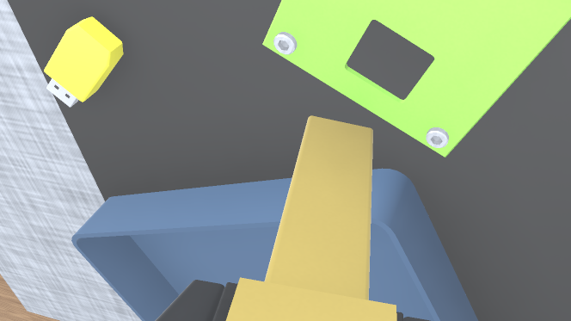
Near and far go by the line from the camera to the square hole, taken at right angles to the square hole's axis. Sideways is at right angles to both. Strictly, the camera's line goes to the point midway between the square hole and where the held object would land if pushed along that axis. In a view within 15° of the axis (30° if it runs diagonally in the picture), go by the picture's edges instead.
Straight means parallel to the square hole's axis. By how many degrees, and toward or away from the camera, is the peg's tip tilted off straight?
19.5 degrees, away from the camera.
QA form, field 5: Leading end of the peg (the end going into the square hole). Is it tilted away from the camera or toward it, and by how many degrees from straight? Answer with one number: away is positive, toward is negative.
19.5°
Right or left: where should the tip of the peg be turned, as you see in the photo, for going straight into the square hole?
right
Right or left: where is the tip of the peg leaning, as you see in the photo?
left
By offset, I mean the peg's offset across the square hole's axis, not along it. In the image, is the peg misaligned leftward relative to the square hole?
Yes
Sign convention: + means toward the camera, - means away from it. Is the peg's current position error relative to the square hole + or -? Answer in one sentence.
The error is -.
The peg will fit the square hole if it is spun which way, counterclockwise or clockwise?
clockwise
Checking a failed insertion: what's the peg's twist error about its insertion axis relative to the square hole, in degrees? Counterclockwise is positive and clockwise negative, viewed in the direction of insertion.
15.7°
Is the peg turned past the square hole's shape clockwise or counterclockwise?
counterclockwise
